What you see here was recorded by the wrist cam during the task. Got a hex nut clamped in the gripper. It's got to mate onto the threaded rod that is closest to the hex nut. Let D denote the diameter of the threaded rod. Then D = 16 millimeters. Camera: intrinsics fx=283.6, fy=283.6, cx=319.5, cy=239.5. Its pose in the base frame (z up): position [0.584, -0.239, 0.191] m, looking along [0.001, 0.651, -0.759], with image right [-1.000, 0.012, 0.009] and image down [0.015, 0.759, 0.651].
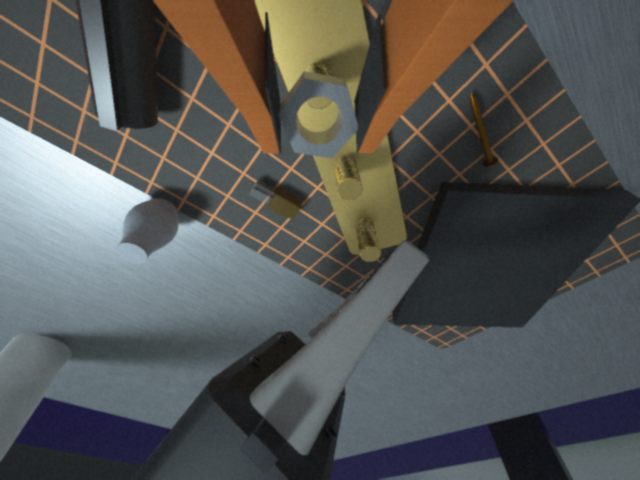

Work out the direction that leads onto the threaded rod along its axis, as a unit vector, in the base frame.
[0.00, 0.00, -1.00]

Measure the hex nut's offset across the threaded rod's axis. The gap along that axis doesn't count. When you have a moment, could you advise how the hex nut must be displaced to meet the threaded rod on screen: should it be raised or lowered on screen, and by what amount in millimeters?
Lowered, 1.0 mm

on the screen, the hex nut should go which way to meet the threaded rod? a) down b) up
a

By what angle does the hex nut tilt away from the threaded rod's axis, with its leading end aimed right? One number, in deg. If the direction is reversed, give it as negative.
-3

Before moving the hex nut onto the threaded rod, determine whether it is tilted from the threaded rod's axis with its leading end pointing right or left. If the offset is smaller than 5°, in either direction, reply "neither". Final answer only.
neither

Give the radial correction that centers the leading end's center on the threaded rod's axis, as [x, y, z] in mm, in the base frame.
[-0.5, 1.0, 0.0]

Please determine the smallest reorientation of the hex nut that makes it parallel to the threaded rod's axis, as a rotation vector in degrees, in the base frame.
[-1, 3, 0]

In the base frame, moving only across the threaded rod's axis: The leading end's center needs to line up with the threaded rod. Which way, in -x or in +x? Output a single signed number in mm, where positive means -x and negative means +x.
+0.5

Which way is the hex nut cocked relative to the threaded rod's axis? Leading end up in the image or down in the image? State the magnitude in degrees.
1° down
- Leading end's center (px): (317, 110)
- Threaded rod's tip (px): (318, 92)
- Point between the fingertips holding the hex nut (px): (318, 126)
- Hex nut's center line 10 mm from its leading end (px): (318, 118)
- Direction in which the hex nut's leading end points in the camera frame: [-0.05, -0.64, 0.77]

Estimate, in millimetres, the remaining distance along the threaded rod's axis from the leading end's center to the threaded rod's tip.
Unclear from nearly end-on: roughly 24 to 41 mm. A side view would help.
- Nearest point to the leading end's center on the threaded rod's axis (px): (318, 113)
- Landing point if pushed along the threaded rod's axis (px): (317, 90)
